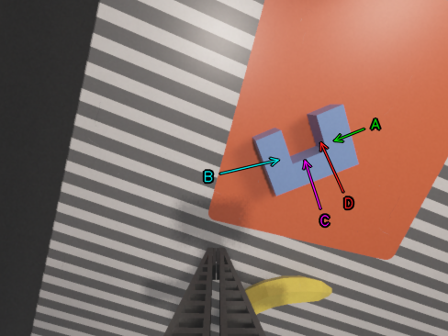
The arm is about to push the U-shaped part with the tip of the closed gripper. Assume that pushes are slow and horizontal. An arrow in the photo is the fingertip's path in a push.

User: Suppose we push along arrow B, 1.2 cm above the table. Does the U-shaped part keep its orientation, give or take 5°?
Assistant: Yes.
